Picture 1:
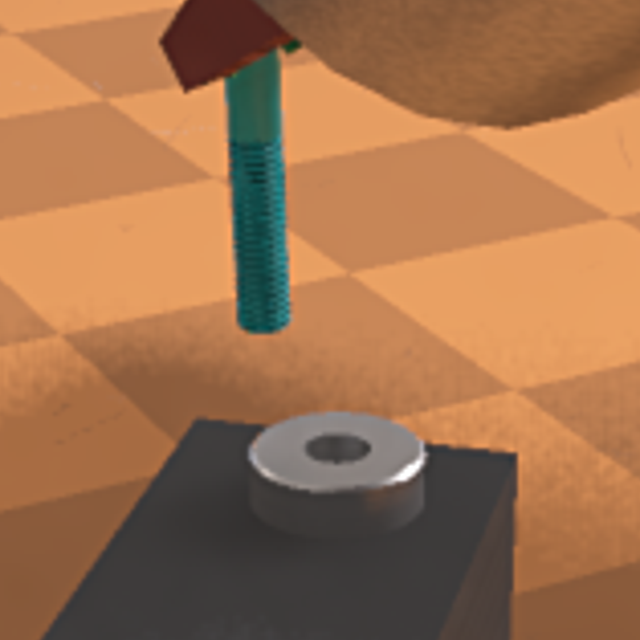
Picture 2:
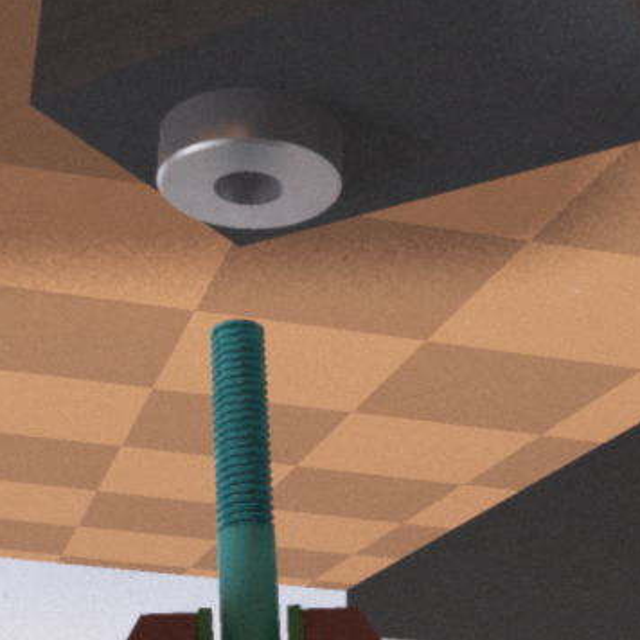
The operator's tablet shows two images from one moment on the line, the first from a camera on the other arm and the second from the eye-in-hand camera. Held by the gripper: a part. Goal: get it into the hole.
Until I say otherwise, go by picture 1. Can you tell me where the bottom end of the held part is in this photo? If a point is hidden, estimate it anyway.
[264, 322]
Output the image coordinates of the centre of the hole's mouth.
[337, 448]
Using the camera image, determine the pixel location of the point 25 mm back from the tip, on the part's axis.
[253, 107]
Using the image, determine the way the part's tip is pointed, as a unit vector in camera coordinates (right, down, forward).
[0.07, 0.82, 0.57]
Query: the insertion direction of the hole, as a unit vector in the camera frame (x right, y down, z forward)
[0.04, 0.87, 0.49]
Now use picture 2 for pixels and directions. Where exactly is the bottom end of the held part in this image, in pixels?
[237, 329]
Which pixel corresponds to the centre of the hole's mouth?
[248, 188]
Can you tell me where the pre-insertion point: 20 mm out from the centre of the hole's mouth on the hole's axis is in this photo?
[240, 374]
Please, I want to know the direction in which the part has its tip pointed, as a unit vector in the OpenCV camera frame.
[-0.02, -0.90, 0.44]
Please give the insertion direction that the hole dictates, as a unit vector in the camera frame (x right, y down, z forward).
[0.06, -0.92, 0.39]
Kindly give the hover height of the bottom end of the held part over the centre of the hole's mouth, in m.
0.0102 m
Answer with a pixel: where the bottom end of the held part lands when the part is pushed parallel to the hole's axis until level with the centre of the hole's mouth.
[241, 244]
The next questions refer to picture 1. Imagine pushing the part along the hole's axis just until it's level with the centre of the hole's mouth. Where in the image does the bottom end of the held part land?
[265, 408]
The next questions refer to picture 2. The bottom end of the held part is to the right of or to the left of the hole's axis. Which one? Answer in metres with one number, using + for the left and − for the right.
0.0005
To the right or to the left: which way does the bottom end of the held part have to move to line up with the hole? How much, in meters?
right, 0.0005 m
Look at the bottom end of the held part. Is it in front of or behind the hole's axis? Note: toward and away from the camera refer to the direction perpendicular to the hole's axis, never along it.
behind
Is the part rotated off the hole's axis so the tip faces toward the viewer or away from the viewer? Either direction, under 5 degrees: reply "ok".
ok
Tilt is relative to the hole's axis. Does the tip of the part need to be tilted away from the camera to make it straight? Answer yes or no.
no
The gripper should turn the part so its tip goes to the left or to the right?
So the tip goes to the right.
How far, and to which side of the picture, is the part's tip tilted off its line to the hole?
4° to the left
